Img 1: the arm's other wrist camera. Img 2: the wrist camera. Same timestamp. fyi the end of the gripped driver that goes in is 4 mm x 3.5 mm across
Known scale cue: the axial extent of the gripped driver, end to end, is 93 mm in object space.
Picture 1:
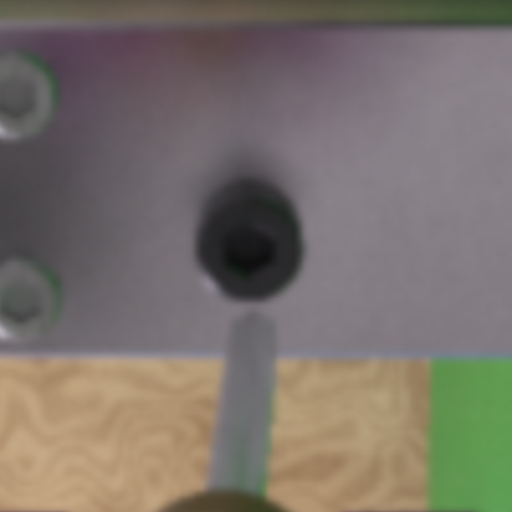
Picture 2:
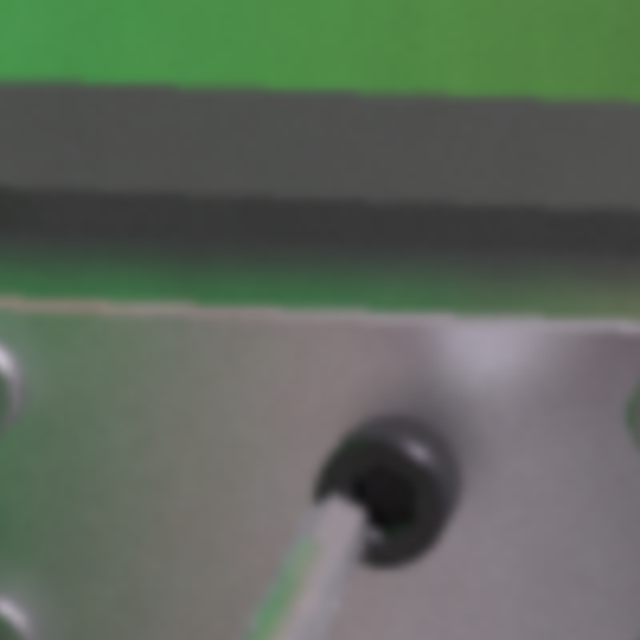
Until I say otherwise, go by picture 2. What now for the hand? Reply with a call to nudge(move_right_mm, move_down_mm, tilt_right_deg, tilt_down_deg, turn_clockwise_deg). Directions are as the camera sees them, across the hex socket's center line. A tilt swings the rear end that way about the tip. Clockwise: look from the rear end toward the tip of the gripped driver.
nudge(0.1, 2.2, -3, -1, 0)
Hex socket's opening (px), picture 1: (249, 251)
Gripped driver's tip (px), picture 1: (254, 333)
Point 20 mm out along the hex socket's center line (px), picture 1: (252, 326)
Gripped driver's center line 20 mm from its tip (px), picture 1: (244, 413)
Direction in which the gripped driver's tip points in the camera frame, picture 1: [0.05, -0.40, 0.92]
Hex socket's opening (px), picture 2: (380, 503)
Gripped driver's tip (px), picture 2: (336, 527)
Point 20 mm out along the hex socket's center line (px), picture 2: (324, 586)
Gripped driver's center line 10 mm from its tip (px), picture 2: (313, 574)
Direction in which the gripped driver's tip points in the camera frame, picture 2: [0.00, -0.41, 0.91]
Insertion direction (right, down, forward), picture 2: [0.05, -0.39, 0.92]
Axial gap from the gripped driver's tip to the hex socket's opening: 14.8 mm
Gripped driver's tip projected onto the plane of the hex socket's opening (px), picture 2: (377, 469)
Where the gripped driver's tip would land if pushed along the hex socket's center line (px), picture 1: (251, 278)
